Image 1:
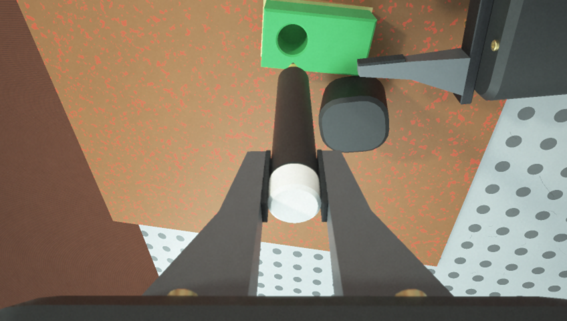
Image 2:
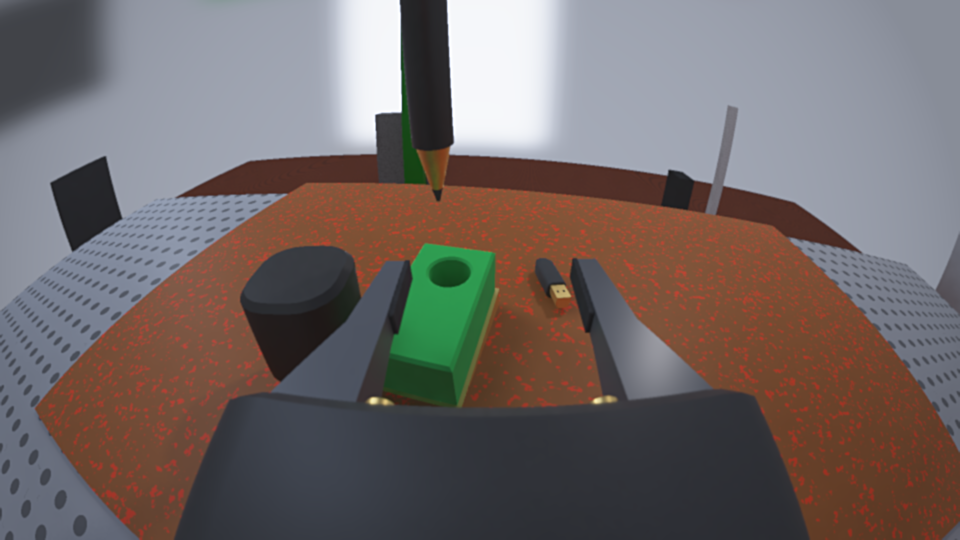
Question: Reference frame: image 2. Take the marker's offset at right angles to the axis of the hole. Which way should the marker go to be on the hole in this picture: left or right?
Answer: right
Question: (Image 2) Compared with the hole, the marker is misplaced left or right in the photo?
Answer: Left
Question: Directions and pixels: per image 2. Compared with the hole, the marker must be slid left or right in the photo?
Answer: Right
